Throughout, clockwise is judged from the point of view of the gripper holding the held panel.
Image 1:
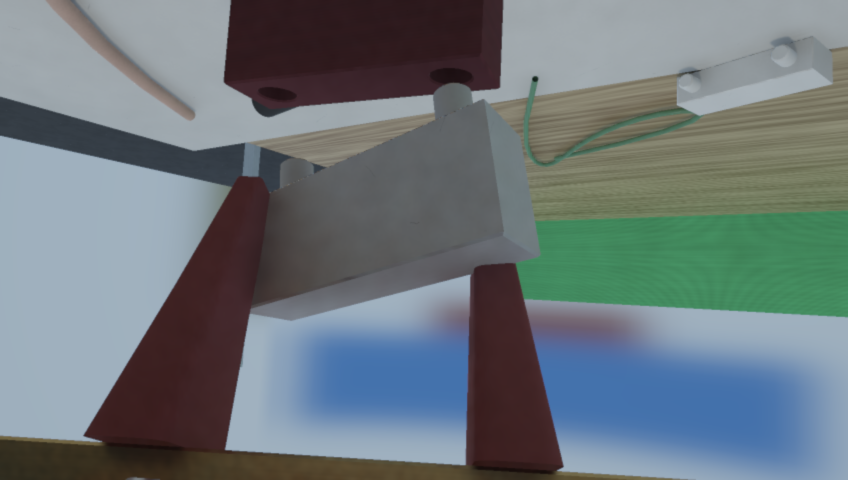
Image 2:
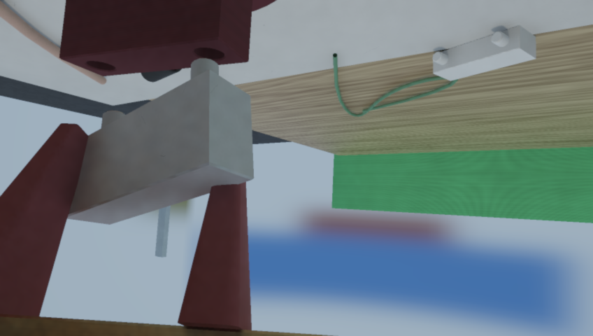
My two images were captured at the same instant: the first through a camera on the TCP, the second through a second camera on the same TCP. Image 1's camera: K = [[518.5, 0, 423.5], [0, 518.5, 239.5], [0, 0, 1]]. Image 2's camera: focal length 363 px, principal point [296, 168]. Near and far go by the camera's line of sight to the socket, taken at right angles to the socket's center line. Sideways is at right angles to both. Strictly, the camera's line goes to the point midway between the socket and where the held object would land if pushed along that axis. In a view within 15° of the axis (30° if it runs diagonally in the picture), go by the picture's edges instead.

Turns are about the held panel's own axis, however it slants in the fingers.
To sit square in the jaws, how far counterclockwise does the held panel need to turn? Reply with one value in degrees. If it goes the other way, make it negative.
-32
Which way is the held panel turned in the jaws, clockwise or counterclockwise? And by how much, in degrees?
counterclockwise, 32°
